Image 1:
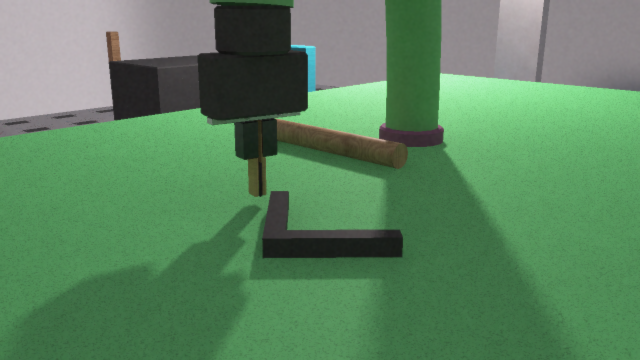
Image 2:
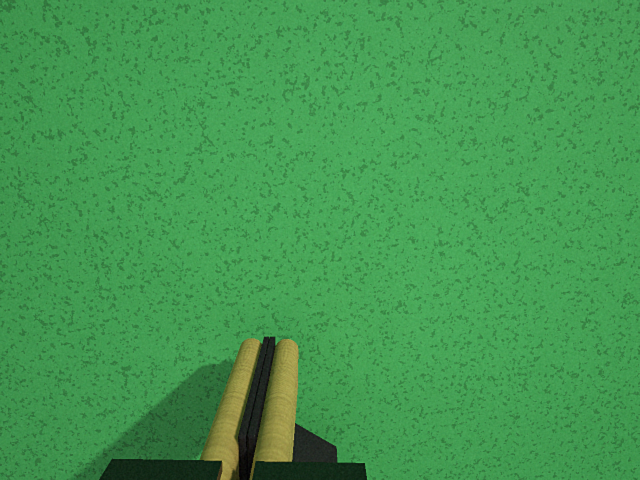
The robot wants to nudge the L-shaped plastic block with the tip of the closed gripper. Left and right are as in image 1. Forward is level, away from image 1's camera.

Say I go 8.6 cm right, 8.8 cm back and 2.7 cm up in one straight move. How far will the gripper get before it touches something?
About 1.3 cm
